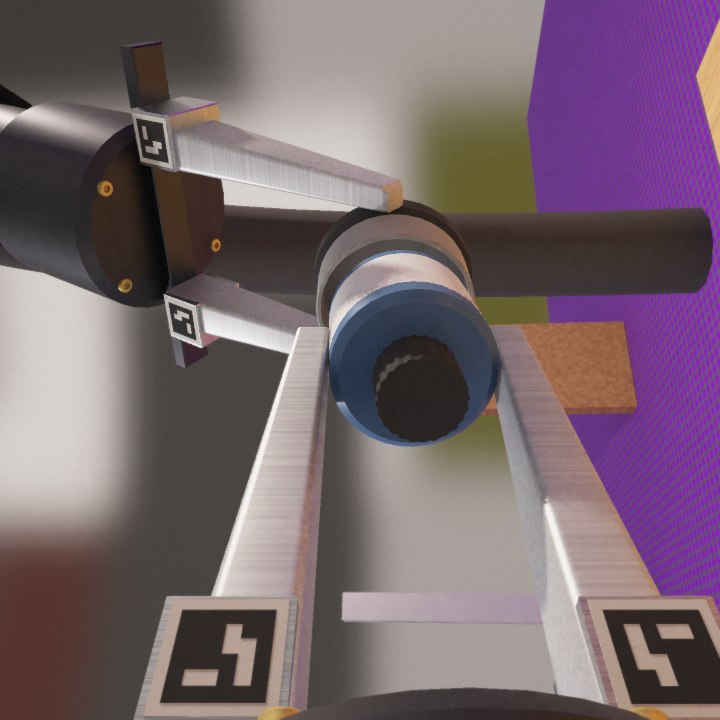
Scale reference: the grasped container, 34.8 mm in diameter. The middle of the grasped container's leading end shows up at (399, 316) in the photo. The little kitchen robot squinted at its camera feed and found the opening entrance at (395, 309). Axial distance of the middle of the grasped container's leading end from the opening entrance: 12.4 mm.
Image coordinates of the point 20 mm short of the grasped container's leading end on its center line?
(407, 345)
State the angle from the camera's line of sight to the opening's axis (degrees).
27.9
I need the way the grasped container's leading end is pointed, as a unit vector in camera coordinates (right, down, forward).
[-0.04, -0.38, 0.93]
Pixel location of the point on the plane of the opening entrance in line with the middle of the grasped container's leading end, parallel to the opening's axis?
(396, 294)
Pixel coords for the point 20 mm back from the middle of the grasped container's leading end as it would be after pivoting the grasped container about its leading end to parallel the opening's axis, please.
(403, 359)
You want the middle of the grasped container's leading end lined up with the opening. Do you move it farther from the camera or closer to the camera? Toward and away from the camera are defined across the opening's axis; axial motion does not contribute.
Farther
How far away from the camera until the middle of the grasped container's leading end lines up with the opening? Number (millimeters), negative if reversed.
+4.3
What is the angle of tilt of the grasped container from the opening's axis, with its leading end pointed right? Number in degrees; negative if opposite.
-3.1
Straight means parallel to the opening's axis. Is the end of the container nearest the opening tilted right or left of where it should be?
left
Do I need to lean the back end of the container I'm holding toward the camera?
No.
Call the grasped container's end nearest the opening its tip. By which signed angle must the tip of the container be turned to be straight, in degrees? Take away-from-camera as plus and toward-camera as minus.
-9.3°
